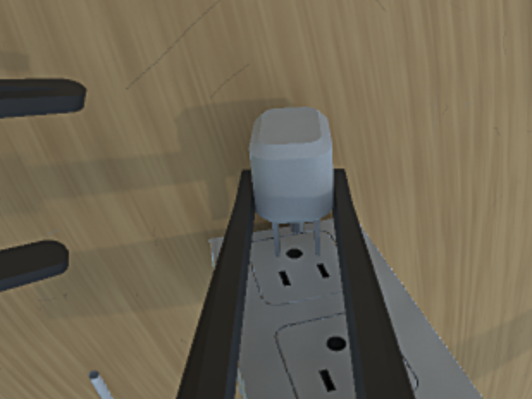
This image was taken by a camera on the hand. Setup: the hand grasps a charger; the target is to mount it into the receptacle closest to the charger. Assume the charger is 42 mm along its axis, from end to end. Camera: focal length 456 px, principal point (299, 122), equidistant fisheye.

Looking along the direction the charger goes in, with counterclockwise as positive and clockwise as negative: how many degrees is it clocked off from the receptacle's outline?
-16°

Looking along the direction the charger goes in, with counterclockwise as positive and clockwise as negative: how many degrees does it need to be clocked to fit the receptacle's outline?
16°

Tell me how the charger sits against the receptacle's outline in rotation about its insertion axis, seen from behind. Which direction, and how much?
Clockwise, 16 degrees

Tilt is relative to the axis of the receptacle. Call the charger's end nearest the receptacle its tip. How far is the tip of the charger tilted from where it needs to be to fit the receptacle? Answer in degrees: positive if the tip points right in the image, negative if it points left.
+3°

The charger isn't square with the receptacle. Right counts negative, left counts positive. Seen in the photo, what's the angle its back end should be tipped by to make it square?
-3°

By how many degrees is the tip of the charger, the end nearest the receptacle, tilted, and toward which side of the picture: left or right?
3° to the right

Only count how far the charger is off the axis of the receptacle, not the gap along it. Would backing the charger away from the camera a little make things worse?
Yes

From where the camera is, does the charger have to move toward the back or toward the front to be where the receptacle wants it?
front

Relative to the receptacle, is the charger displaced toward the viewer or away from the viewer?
Away from the viewer
